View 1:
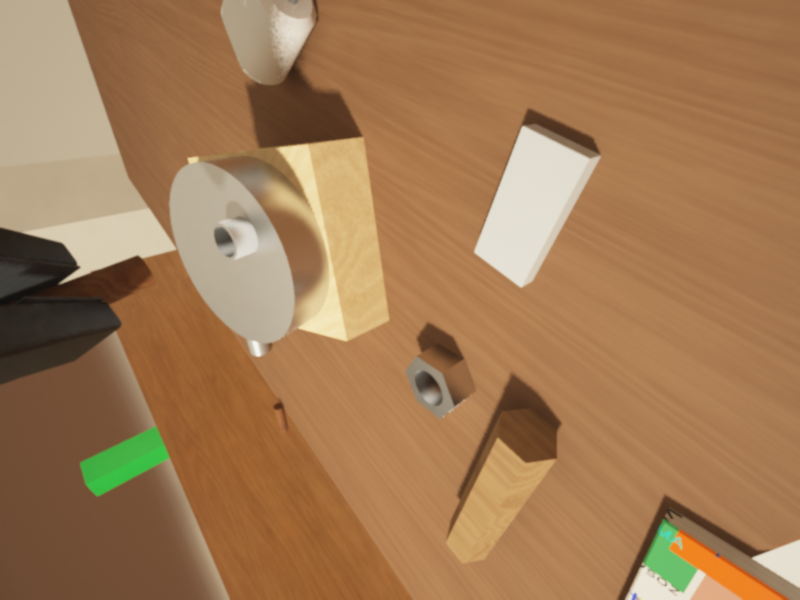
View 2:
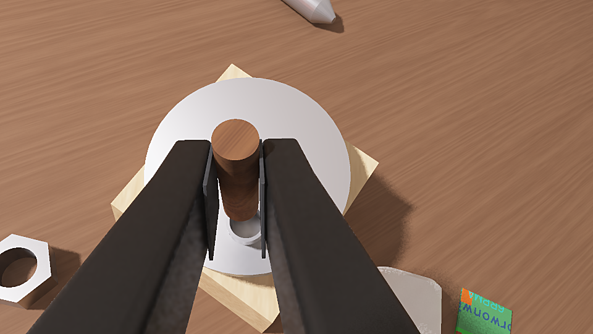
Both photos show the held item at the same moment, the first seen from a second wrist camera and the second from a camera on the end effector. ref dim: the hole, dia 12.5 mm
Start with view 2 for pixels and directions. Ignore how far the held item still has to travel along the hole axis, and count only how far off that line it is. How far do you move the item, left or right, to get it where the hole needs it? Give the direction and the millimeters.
1 mm right
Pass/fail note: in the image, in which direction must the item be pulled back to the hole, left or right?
Right
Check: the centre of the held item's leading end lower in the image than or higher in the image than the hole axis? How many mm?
0 mm
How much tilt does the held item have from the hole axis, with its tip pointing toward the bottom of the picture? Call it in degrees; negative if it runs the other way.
10
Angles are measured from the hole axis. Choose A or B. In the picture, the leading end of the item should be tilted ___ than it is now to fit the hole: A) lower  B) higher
B
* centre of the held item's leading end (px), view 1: (146, 270)
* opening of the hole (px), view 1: (224, 241)
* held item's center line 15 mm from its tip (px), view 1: (94, 290)
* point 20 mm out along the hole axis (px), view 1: (172, 258)
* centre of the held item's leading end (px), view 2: (241, 204)
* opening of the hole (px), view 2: (246, 221)
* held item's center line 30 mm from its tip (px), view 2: (237, 158)
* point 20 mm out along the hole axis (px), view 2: (244, 210)
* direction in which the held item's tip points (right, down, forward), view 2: [-0.08, 0.45, 0.89]
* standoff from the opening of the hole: 29 mm
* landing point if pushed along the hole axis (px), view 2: (243, 221)
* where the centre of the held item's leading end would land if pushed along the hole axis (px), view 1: (225, 243)
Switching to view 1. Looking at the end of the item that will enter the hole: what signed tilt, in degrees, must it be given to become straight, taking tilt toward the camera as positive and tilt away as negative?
-9°
